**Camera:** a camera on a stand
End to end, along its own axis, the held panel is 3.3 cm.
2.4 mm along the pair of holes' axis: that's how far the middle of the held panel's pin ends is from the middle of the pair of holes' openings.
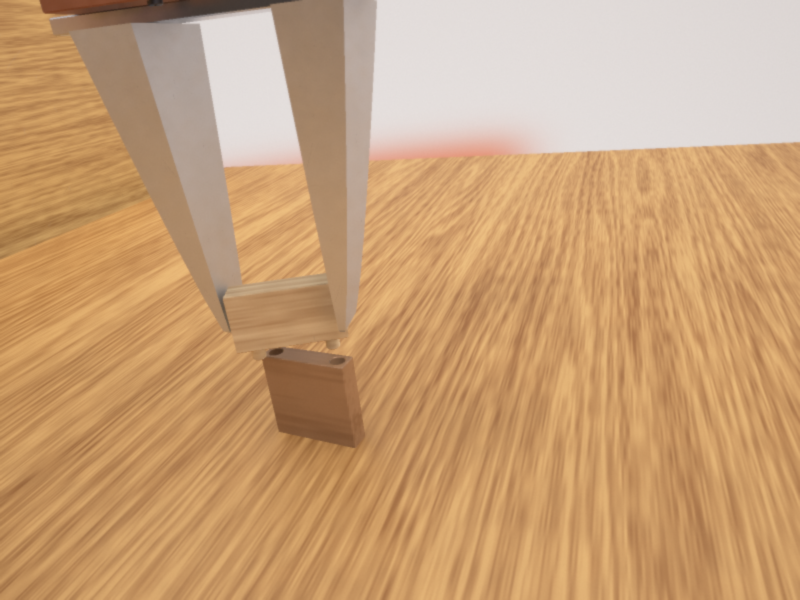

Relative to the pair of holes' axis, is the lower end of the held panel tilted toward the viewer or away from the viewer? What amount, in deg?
0°
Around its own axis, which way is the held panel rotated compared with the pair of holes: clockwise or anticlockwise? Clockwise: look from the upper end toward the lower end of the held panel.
anticlockwise
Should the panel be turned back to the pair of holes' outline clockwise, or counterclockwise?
clockwise
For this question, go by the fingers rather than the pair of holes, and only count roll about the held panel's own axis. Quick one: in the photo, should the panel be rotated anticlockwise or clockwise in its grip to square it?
It should be rotated clockwise in its grip.
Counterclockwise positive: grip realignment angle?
-16°
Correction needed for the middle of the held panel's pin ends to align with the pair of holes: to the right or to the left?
right
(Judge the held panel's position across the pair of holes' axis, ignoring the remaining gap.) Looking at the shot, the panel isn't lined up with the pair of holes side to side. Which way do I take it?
Right
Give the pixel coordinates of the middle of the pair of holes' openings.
(305, 355)
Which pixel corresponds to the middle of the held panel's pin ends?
(296, 352)
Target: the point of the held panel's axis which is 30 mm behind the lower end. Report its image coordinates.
(283, 290)
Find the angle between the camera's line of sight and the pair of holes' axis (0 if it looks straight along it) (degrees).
62°
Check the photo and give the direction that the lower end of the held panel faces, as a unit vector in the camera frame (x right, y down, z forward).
[0.11, 0.91, 0.40]
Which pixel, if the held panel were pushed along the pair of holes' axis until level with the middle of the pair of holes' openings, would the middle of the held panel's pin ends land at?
(297, 357)
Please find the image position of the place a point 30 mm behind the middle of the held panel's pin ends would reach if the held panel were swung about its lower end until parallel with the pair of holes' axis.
(284, 290)
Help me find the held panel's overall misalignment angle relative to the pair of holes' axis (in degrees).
0°
